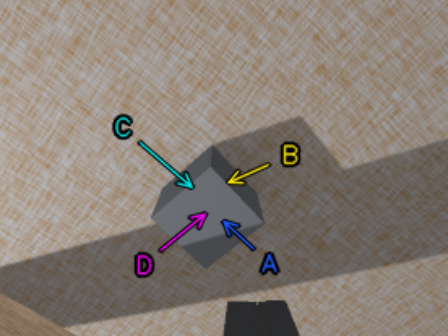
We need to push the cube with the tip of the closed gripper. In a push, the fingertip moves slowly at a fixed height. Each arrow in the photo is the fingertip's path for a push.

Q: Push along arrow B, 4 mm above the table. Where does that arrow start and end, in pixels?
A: From [268, 164] to [229, 182]

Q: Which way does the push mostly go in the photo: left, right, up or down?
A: left

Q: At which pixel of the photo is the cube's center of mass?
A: [209, 204]

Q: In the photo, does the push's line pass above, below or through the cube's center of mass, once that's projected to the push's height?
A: Through it

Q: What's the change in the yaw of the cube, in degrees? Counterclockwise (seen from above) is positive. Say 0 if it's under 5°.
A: 0
